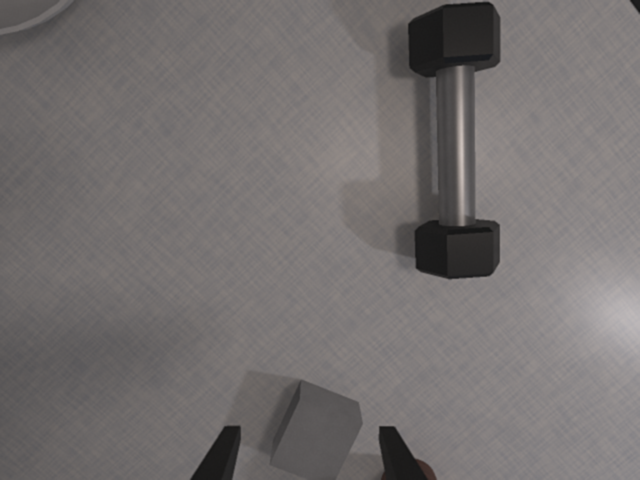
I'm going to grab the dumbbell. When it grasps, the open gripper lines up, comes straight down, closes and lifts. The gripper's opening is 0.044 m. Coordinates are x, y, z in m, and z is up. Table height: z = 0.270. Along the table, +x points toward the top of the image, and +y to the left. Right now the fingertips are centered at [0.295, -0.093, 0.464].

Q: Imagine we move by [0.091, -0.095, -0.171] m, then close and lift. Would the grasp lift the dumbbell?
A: Yes

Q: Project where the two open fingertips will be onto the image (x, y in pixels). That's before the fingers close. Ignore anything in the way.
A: [419, 153] and [484, 153]

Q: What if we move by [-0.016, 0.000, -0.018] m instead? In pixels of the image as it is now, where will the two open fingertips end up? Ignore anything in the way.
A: [250, 442] and [370, 442]
